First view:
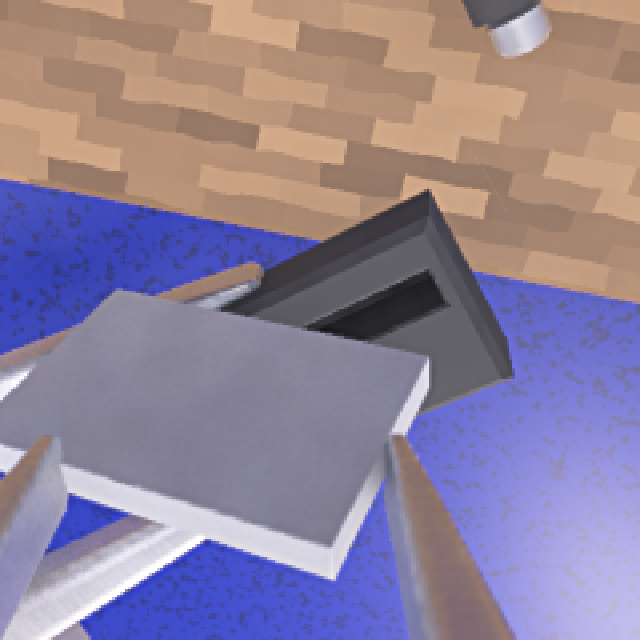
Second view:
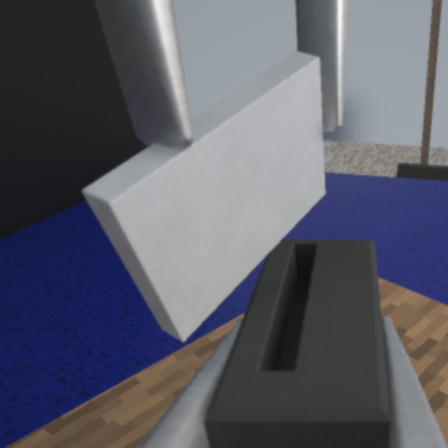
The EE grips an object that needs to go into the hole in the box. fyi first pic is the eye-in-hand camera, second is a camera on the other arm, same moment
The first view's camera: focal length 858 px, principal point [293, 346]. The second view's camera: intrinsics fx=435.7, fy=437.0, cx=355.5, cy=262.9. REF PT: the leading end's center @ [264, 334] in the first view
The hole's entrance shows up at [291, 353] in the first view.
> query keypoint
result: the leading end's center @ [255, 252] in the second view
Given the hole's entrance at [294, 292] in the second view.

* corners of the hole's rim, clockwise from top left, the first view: [152, 397], [428, 269], [446, 304], [173, 426]
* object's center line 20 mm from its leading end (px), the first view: [204, 412]
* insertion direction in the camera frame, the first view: [0.14, -0.46, 0.88]
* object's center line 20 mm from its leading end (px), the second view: [241, 190]
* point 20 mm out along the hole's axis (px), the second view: [288, 220]
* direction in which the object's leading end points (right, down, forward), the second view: [-0.02, 0.65, 0.76]
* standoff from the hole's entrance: 10.5 mm
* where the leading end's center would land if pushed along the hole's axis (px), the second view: [259, 288]
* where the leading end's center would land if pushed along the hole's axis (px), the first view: [274, 307]
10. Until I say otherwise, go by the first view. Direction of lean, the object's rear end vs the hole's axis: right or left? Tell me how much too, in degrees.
13° left
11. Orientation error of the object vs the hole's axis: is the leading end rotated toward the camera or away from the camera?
toward
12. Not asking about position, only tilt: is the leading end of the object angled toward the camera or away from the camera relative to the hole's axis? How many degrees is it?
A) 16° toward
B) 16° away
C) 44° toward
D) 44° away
A
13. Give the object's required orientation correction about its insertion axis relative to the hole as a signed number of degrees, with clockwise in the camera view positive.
-29°
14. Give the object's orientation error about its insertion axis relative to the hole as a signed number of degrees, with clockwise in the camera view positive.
29°
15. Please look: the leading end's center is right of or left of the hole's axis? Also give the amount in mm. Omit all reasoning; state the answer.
5.5 mm left
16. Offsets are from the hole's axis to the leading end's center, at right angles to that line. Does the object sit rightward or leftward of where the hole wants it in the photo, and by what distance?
Leftward, 5.5 mm
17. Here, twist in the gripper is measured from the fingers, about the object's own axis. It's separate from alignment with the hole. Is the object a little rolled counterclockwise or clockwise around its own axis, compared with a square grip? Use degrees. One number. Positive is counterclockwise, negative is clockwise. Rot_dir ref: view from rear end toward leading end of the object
4
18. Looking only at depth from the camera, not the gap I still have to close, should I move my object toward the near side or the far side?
Toward the far side.
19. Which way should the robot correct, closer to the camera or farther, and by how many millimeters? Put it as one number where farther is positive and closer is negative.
+7.6 mm
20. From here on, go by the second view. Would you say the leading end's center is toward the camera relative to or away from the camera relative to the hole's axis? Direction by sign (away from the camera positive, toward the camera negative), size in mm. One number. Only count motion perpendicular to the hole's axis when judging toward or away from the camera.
3.7
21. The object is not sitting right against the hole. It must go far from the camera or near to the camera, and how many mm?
Near to the camera, by 3.7 mm.
